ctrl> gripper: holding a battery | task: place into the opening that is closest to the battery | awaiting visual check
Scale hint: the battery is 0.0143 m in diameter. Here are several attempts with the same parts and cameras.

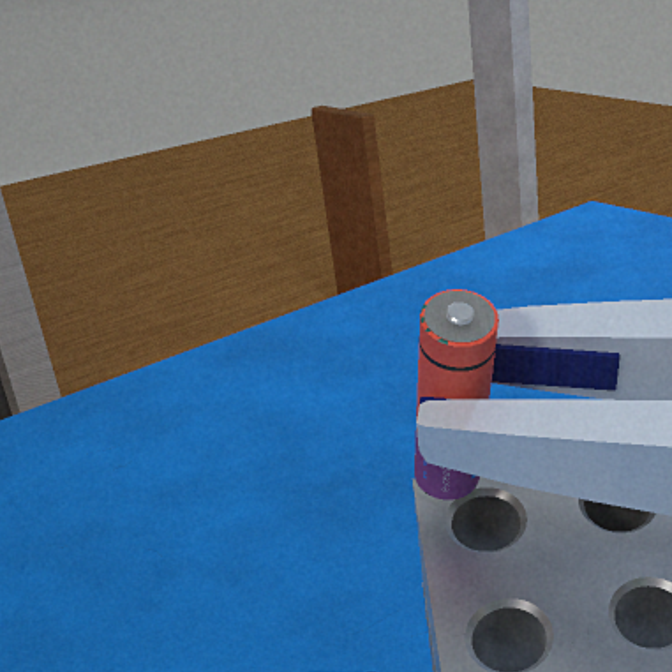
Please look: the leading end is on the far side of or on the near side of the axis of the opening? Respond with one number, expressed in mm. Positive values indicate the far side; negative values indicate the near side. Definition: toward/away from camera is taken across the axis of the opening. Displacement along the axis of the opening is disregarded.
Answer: 5.3
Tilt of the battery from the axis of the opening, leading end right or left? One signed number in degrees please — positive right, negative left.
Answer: -4.8
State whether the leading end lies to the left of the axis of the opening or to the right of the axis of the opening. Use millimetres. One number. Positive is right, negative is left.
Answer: -8.1
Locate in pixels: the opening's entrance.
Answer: [486, 519]
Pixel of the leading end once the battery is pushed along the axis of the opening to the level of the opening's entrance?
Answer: [449, 502]

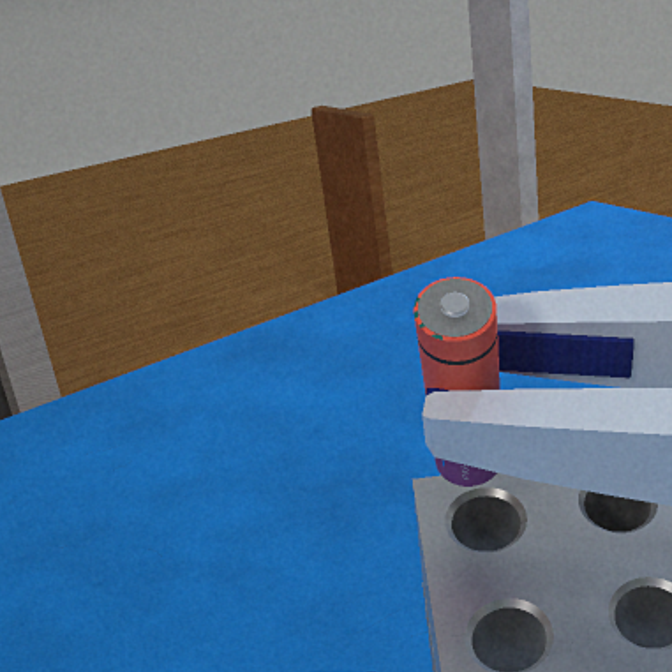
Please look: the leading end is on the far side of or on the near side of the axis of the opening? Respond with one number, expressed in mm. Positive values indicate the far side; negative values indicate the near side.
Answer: 2.5
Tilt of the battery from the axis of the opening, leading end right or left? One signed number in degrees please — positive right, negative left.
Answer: 1.5
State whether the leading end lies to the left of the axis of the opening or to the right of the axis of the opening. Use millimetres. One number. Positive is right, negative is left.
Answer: -3.2
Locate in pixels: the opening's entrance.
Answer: [486, 519]
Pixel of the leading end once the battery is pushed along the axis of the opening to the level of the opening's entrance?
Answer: [471, 511]

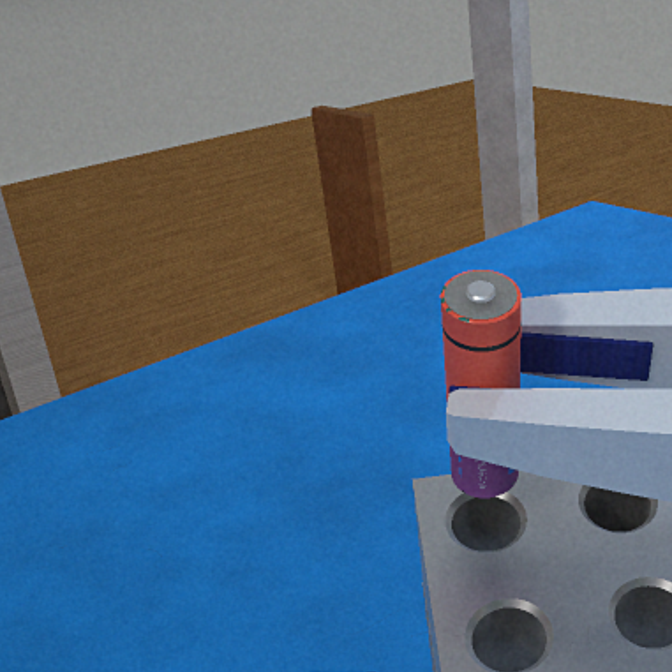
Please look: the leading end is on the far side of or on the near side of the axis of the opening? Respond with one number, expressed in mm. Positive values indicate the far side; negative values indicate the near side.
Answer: 0.0
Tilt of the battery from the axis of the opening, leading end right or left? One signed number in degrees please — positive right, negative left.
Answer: 0.0
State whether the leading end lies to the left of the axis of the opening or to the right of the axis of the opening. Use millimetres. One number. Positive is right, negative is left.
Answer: 0.0
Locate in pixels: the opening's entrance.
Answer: [486, 519]
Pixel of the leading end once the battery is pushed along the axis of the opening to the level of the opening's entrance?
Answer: [486, 519]

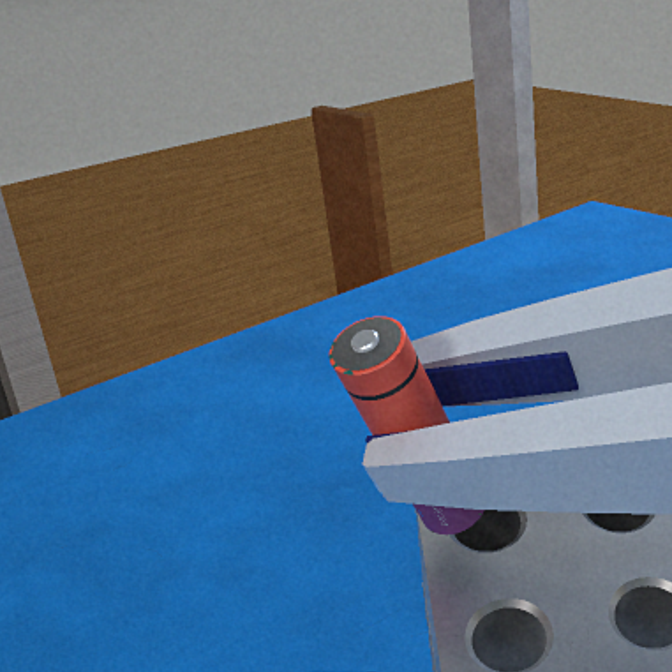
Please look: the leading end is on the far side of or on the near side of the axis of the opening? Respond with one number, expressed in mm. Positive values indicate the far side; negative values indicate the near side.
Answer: -5.4
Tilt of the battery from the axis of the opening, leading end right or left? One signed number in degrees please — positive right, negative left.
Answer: 15.9
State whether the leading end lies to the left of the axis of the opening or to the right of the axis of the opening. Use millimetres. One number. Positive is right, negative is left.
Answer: -6.8
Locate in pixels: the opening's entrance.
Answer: [486, 519]
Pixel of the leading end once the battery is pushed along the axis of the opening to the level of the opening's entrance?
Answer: [456, 540]

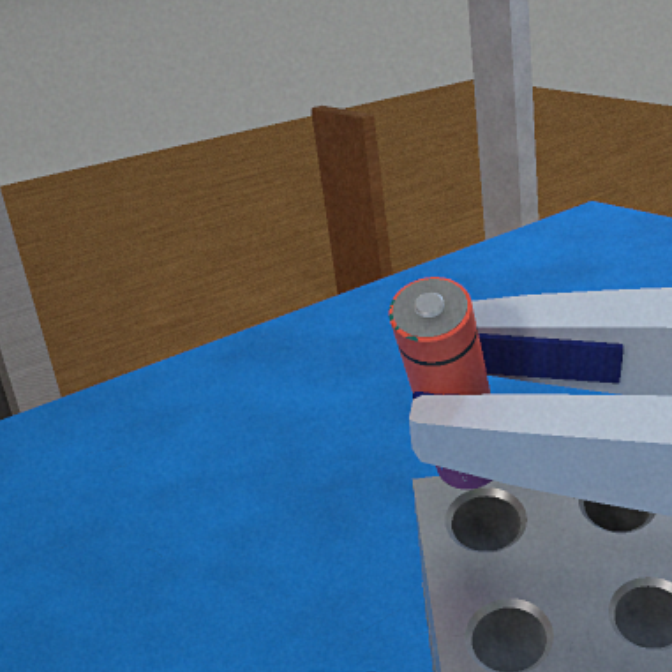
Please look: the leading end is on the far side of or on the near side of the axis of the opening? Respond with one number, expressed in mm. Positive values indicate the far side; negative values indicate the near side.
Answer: 0.5
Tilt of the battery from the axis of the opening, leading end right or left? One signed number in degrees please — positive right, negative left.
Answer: 6.5
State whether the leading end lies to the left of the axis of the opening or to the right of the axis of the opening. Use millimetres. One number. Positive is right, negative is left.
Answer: -3.1
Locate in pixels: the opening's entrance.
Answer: [486, 519]
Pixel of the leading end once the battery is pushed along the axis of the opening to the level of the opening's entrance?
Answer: [472, 518]

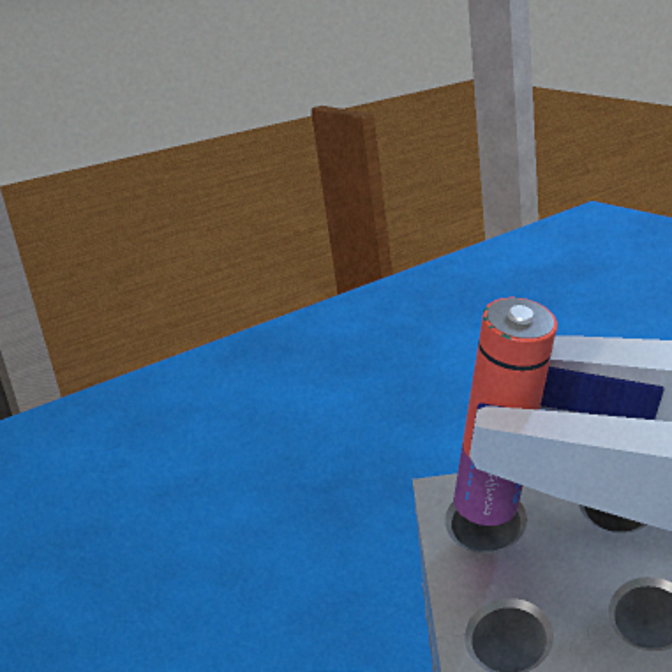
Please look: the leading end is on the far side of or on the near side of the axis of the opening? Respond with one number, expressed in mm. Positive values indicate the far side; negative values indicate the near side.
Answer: 0.2
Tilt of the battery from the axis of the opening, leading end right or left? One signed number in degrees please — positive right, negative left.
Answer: -8.5
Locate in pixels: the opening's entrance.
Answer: [486, 519]
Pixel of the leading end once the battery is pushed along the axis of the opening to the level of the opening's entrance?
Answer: [486, 518]
